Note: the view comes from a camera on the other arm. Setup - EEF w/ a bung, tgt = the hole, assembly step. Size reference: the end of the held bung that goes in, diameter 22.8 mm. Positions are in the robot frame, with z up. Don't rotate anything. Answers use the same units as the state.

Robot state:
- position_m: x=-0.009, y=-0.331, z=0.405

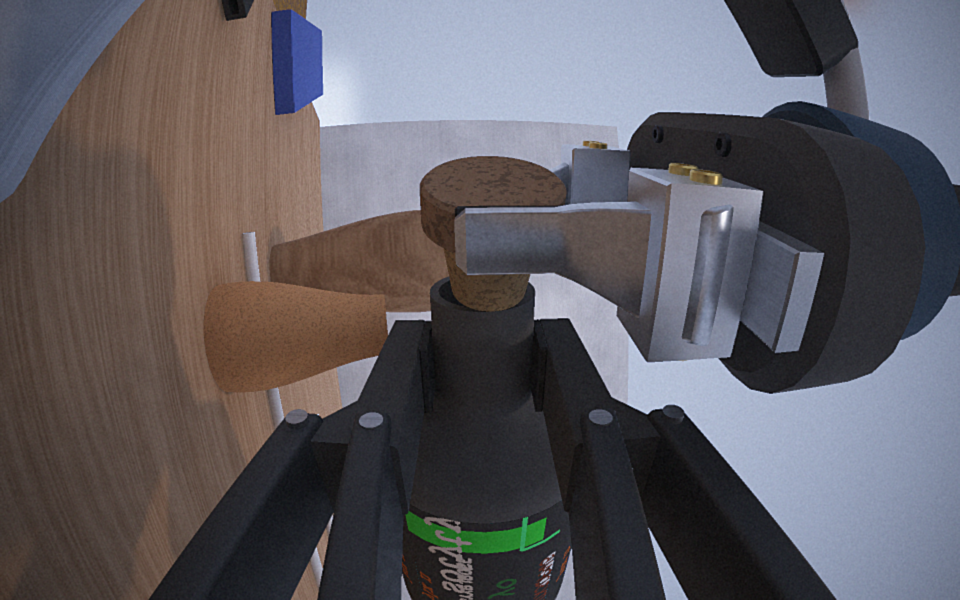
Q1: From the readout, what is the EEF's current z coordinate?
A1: 0.405
